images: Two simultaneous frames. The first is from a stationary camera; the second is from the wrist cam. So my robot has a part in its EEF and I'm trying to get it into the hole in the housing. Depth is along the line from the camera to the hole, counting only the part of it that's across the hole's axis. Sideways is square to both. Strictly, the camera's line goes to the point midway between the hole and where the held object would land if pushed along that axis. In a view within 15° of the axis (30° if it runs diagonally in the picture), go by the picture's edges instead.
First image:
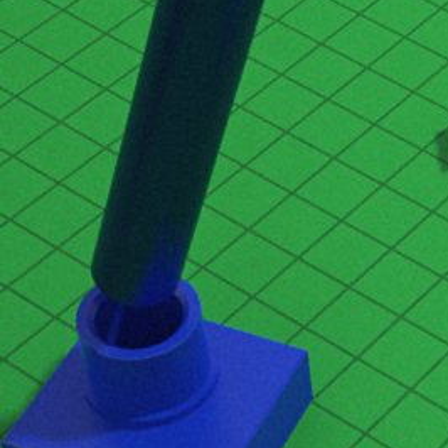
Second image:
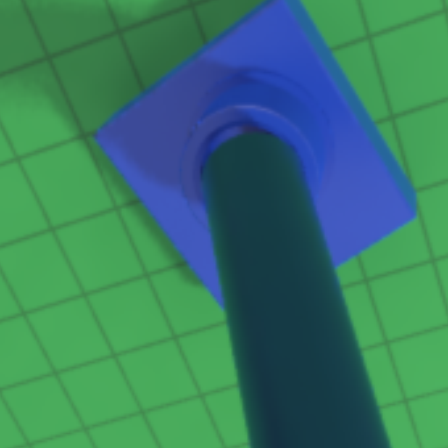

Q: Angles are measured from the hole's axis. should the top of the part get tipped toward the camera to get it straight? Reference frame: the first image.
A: no

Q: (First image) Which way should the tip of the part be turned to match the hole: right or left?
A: Right

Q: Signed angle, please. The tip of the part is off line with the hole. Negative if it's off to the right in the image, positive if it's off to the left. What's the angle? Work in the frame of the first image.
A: 16.2°

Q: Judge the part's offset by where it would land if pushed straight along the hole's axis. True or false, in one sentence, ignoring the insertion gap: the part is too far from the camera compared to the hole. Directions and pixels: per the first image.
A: True, it is too far from the camera.

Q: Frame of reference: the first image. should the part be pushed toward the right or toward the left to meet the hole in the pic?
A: toward the left

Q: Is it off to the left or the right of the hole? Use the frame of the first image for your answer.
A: right
